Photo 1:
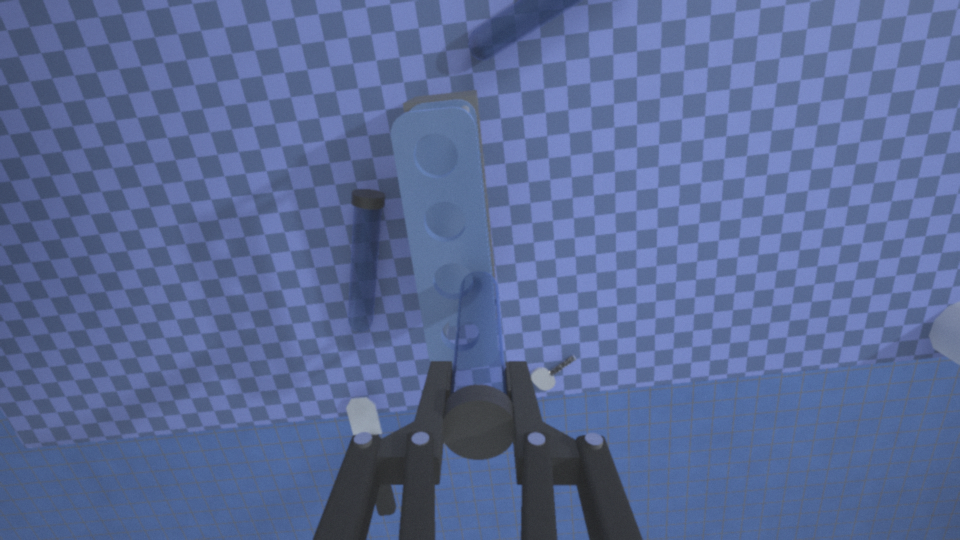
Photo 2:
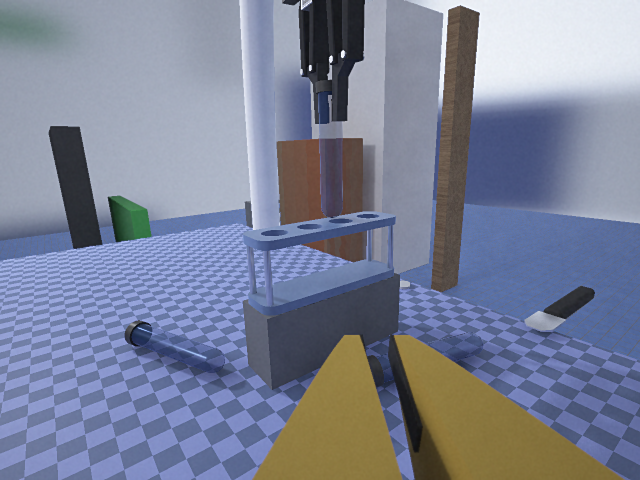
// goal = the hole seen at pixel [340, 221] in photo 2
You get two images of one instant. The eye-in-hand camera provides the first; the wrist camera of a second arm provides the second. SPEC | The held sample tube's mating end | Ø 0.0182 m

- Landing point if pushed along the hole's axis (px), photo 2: (332, 218)
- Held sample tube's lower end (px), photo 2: (332, 217)
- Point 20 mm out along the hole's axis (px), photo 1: (450, 299)
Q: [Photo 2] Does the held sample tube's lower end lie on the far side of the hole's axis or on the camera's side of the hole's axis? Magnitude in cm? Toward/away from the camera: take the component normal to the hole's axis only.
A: 1.1 cm to the far side
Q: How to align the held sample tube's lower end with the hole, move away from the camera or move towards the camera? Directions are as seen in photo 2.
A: Towards
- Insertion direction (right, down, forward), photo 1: [0.00, -0.39, 0.92]
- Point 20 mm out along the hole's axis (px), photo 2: (340, 196)
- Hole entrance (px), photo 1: (453, 281)
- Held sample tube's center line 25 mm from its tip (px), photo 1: (479, 305)
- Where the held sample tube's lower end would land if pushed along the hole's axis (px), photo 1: (479, 281)
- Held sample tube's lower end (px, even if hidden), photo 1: (479, 282)
